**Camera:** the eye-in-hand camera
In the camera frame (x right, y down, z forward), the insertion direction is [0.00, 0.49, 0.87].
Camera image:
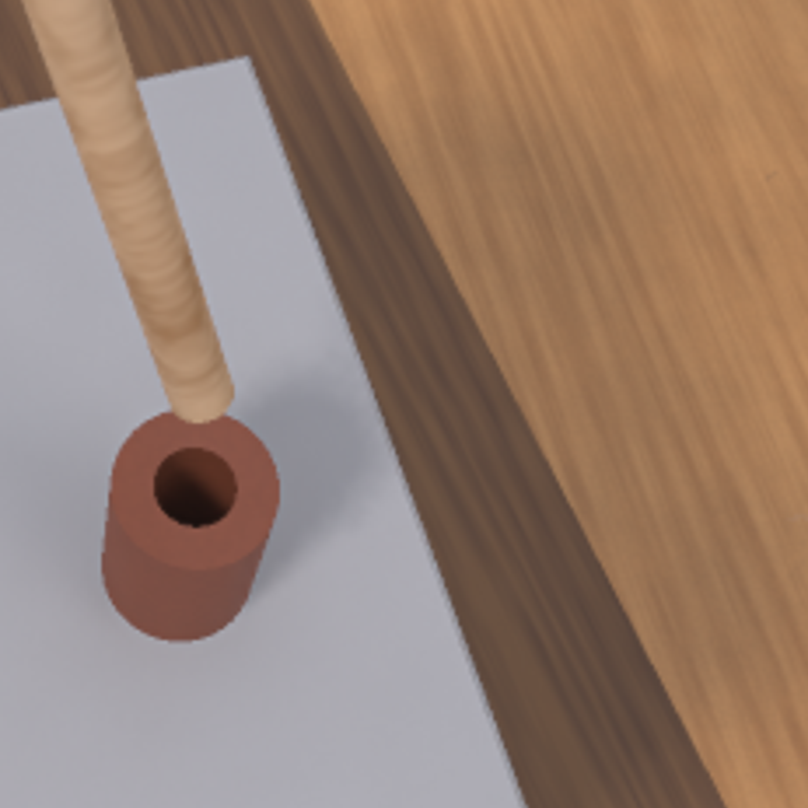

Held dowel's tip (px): (201, 395)
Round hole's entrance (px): (195, 487)
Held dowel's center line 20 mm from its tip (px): (148, 240)
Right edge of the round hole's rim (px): (236, 496)
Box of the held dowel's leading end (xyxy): [169, 368, 234, 422]
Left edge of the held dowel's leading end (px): (169, 394)
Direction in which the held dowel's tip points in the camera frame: [0.27, 0.67, 0.69]
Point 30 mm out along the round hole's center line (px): (226, 349)
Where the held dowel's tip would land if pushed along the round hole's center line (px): (190, 449)
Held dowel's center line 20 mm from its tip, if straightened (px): (223, 291)
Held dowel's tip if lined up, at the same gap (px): (206, 435)
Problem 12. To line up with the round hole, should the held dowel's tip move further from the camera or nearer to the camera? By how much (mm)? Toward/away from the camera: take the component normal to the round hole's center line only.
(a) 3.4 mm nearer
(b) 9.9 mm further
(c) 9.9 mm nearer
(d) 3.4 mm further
a
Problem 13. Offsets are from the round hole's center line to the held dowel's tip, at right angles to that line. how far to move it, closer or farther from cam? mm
closer, 3.4 mm
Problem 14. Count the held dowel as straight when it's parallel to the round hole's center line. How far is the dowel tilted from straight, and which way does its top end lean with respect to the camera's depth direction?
11.0 degrees, top end away from the camera
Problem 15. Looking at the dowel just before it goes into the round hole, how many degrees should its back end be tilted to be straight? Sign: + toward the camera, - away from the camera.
+11.0°
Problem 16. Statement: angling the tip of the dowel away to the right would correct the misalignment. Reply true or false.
false
